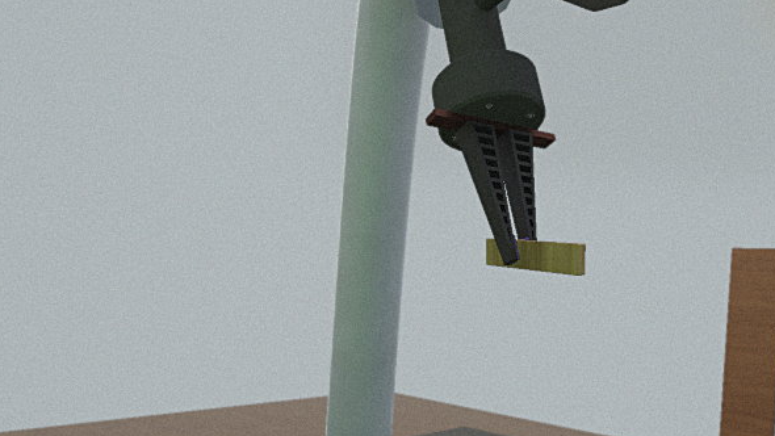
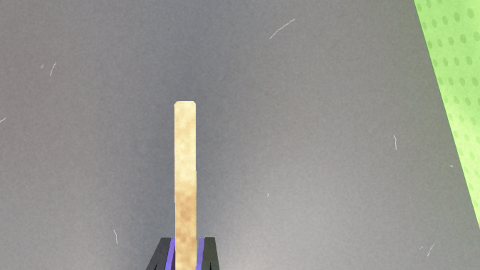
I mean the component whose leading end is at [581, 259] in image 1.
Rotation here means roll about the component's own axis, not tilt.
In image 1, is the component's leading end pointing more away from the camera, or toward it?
toward

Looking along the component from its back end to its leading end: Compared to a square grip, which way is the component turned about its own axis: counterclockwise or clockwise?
clockwise

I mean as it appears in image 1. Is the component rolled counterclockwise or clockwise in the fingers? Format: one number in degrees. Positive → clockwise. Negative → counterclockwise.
-7
